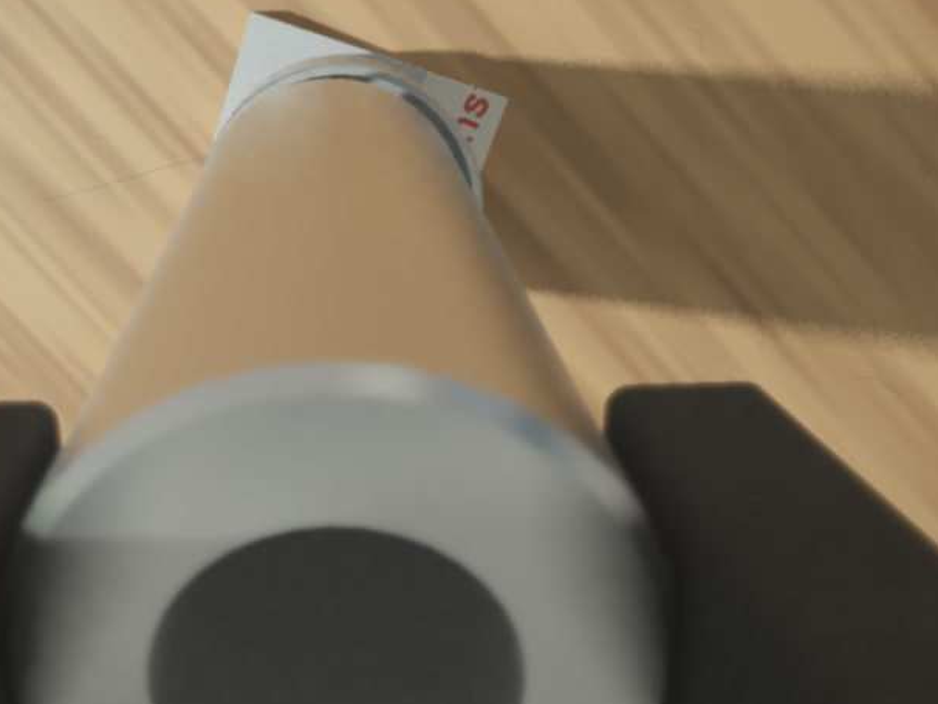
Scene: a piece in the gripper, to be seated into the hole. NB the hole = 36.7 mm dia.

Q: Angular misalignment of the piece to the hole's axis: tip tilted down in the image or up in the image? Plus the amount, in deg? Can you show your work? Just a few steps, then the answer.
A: Tip at (330, 212)
50 mm back along its center line: (332, 377)
If it were straight, that would be at (338, 341)
The difference has a component of 36.5 px down in the image
At about 11.4 px/mm, that's 36.5 / 11.4 = 3.2 mm
Its rear end leans asin(3.2 / 50) = 4° that way, so its tip points up in the image
Final answer: up, 4°
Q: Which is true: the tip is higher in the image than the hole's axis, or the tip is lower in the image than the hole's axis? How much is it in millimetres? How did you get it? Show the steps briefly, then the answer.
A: Tip at (330, 212), hole at (340, 209)
Gap along the axis ≈ 8.8 mm
Pushed straight in, it lands at (329, 198)
Its miss has a component of 10.9 px up in the image
Scale that way ≈ 7.12 px/mm
Offset = 10.9 / 7.12 = 1.5 mm
Final answer: higher, 1.5 mm
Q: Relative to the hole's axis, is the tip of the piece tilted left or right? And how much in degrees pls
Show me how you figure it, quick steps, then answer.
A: Tip at (330, 212)
50 mm back along its center line: (332, 377)
If it were straight, that would be at (338, 341)
The difference has a component of 5.6 px left
At about 12.19 px/mm, that's 5.6 / 12.19 = 0.5 mm
Its rear end leans asin(0.5 / 50) = 1° that way, so its tip points right
Final answer: right, 1°
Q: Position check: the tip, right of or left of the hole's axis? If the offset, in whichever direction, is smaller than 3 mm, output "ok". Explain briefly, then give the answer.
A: Tip at (330, 212), hole at (340, 209)
Gap along the axis ≈ 8.8 mm
Pushed straight in, it lands at (329, 198)
Its miss has a component of 10.9 px left
Scale that way ≈ 7.22 px/mm
Offset = 10.9 / 7.22 = 1.5 mm
Final answer: ok
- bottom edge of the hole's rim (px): (339, 334)
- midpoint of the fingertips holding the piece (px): (332, 512)
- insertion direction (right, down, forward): [0.01, -0.31, 0.95]
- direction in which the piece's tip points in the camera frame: [0.02, -0.37, 0.93]
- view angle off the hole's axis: 12°
